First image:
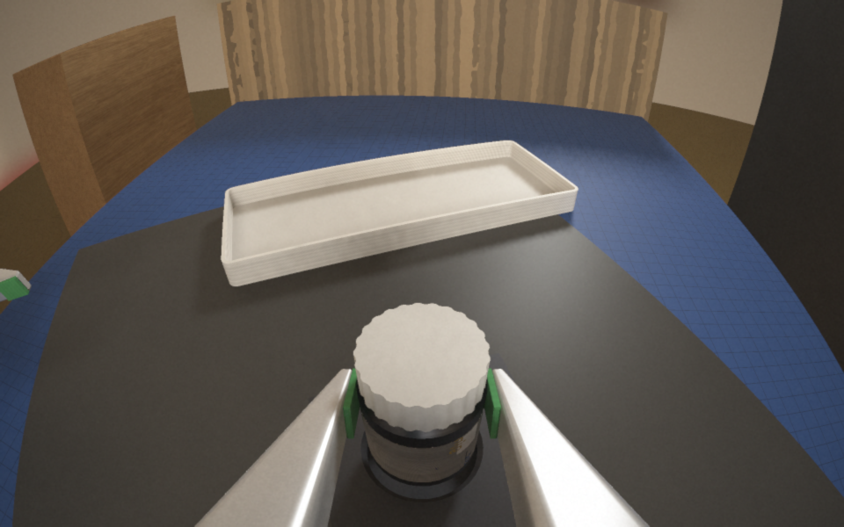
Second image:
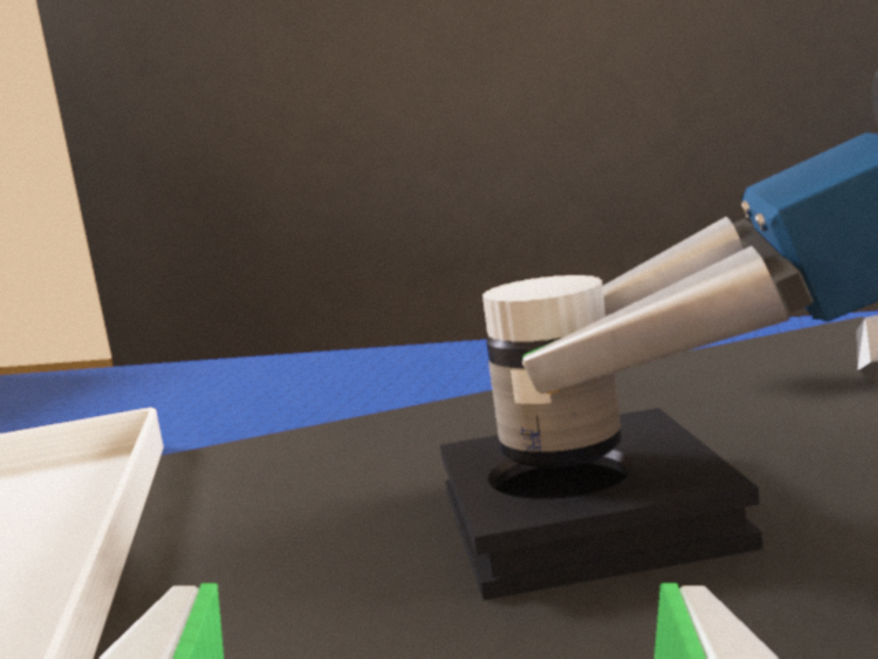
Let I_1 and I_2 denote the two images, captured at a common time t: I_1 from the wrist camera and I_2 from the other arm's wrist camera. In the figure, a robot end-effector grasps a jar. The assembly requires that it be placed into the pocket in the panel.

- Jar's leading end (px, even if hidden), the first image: [422, 440]
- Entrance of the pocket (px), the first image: [422, 445]
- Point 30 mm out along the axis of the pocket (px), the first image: [422, 404]
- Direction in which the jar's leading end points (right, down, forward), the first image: [0.00, 0.78, 0.62]
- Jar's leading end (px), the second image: [561, 447]
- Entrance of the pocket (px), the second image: [559, 470]
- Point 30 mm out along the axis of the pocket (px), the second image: [548, 378]
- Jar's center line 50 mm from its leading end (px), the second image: [542, 291]
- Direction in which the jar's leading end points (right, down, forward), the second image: [0.14, 0.97, 0.20]
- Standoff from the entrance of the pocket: 7.5 mm
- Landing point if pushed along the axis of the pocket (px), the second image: [564, 470]
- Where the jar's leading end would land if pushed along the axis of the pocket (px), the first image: [422, 449]

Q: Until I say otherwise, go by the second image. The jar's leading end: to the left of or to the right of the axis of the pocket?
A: Right

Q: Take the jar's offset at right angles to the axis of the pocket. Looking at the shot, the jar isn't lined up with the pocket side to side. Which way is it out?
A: Right

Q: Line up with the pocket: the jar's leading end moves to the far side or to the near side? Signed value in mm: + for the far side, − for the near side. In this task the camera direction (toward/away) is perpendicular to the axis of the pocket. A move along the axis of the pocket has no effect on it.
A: 0.1

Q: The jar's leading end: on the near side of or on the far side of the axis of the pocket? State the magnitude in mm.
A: Near side, 0.1 mm
